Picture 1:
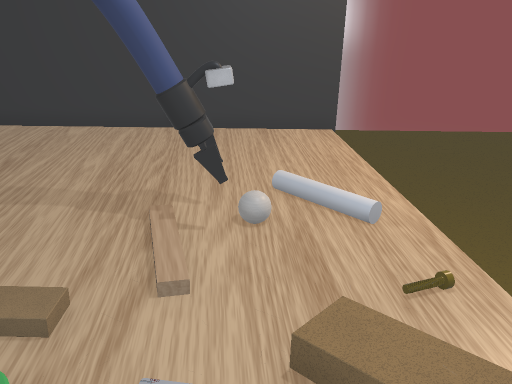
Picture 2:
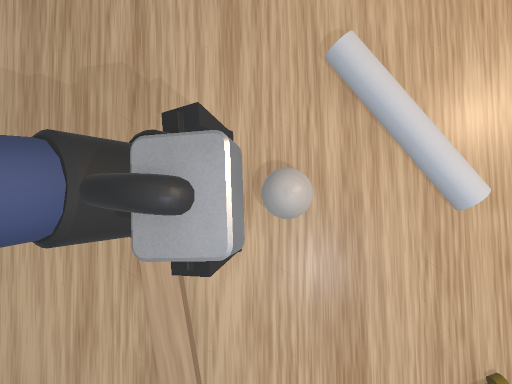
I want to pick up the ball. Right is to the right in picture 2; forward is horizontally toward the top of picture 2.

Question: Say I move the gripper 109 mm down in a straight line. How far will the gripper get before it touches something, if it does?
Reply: About 84 mm
